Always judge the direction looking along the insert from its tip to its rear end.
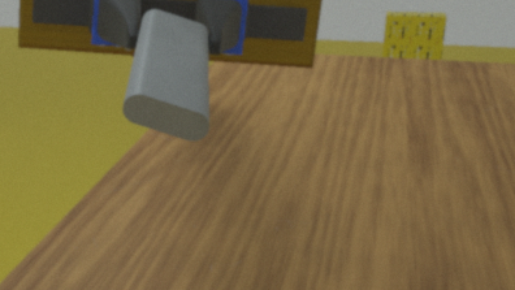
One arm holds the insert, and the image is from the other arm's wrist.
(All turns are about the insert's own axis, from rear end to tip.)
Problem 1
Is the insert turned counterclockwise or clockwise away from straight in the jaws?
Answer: clockwise
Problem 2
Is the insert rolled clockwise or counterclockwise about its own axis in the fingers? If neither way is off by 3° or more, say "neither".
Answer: clockwise
